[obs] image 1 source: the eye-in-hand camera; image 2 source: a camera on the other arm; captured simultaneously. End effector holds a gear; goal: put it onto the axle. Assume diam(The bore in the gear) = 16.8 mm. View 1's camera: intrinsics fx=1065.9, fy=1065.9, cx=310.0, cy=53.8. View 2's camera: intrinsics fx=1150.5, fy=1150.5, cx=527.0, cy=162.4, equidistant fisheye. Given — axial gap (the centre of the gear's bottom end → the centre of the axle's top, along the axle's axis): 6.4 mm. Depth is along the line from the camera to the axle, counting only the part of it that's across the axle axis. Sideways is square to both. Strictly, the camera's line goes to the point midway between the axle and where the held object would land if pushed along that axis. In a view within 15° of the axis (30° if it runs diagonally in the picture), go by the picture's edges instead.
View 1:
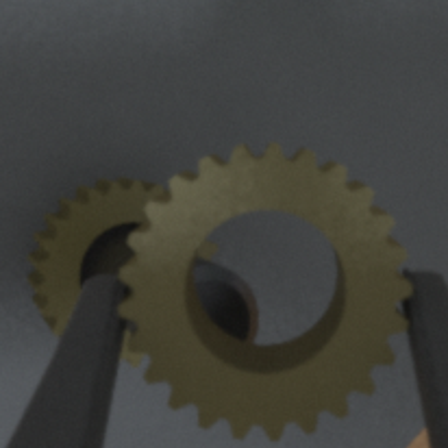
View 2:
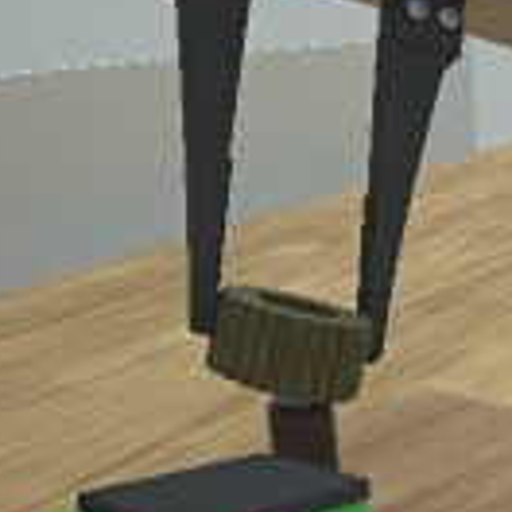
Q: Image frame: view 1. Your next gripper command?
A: Swing the gear's rear end 9° toward the top of the picture and 16° to the far side, pivoting on its leading end. Shift the gear 8.4 mm toward the bottom of the picture and 1.4 mm to the near side. Then push it straight on.
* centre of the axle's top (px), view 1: (208, 324)
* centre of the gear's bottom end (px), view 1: (265, 272)
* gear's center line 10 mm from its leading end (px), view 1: (265, 284)
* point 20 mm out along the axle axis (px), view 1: (258, 356)
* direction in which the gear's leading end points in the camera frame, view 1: [-0.04, 0.07, 1.00]
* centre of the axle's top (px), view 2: (299, 396)
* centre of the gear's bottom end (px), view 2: (281, 379)
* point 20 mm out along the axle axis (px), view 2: (291, 300)
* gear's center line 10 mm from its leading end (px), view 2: (292, 330)
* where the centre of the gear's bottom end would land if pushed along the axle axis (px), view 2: (283, 410)
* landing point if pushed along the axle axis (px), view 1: (249, 265)
